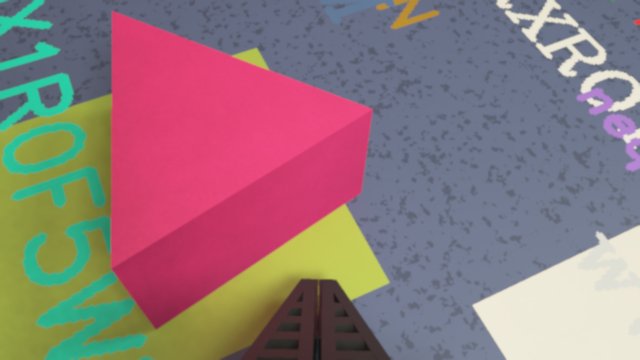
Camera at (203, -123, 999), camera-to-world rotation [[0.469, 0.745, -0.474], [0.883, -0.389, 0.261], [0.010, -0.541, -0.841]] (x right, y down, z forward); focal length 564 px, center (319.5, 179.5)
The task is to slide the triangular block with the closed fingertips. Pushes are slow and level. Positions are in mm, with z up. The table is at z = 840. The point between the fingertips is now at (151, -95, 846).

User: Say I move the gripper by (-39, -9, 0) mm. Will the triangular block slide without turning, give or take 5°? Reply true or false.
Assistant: true

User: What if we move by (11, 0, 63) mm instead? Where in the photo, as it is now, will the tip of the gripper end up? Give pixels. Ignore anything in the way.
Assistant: (350, 218)

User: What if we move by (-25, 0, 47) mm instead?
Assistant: (271, 134)
